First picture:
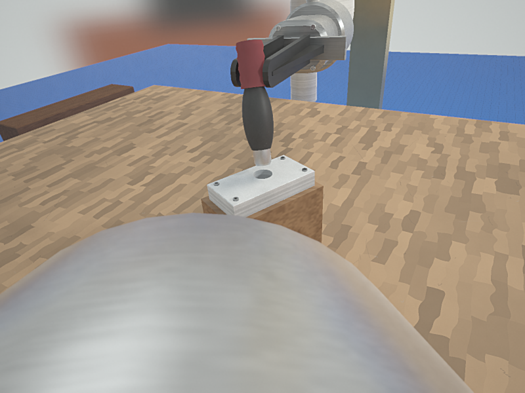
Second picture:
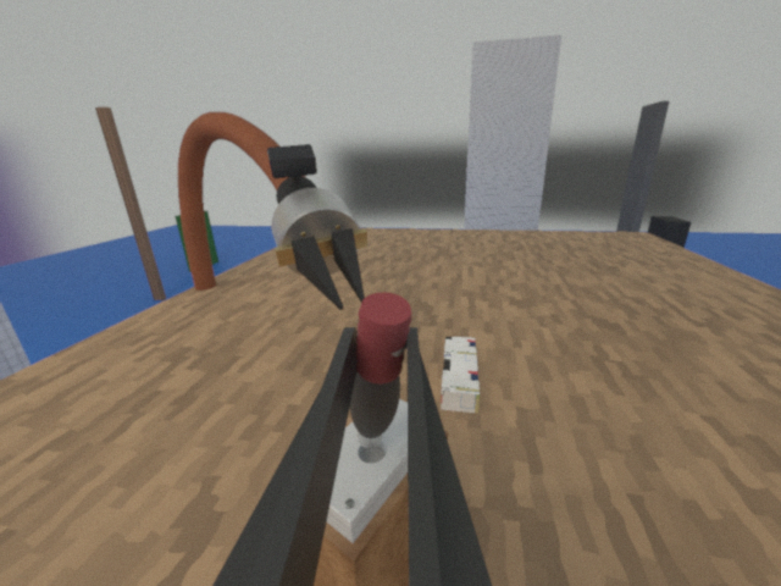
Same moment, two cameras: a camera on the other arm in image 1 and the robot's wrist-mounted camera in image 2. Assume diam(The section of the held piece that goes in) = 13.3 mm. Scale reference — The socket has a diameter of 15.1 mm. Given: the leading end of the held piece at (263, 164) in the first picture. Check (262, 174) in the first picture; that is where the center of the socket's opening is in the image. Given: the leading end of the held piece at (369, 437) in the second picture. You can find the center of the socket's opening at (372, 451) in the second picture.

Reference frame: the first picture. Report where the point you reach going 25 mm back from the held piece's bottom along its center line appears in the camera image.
(259, 131)
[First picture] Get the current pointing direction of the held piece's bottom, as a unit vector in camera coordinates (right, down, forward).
[0.11, 0.96, 0.27]
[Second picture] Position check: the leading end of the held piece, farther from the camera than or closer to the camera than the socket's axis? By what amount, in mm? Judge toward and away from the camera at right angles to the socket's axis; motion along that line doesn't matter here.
0.5 mm farther
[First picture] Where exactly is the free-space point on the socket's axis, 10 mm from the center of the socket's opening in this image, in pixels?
(261, 162)
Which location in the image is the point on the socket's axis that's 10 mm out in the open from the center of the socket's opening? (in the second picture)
(371, 436)
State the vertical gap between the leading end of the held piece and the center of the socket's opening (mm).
8.6
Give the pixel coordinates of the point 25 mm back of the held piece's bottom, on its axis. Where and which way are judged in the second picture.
(373, 408)
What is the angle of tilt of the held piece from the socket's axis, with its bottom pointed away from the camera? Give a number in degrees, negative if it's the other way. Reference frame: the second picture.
16
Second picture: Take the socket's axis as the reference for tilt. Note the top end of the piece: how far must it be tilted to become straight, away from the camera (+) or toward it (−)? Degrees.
16°
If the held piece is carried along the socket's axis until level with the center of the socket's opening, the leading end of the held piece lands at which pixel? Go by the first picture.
(263, 174)
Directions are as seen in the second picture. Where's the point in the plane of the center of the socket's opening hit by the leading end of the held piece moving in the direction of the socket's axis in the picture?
(370, 450)
